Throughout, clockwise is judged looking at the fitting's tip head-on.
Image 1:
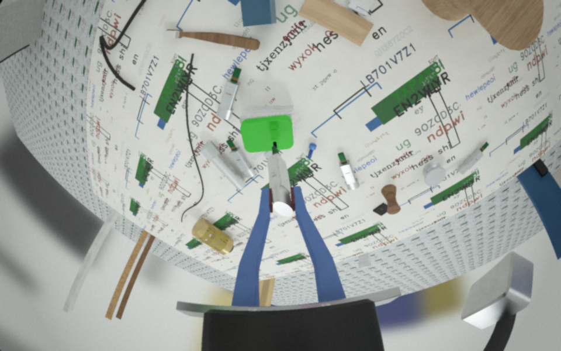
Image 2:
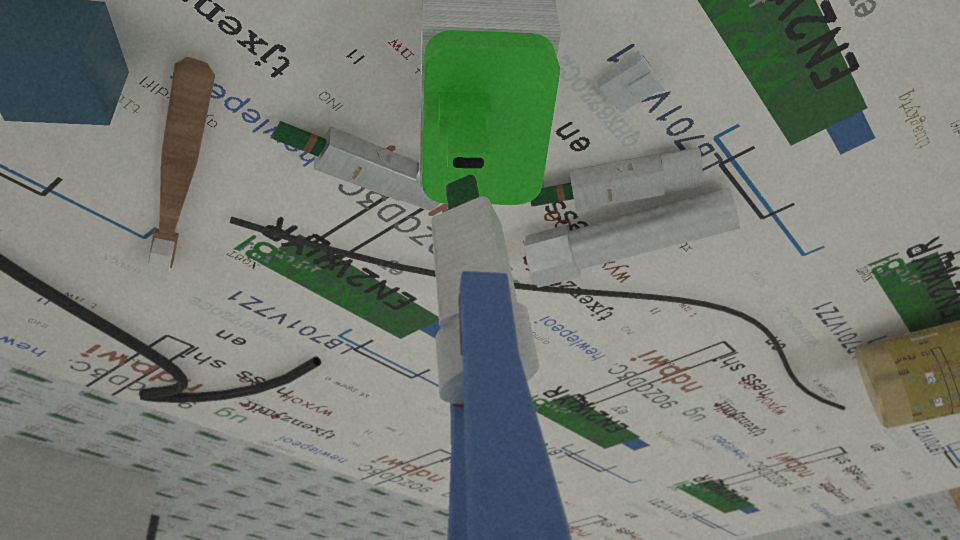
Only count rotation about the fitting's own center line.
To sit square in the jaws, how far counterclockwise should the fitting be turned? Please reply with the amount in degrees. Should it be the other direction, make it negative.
+30
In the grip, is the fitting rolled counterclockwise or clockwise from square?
Clockwise
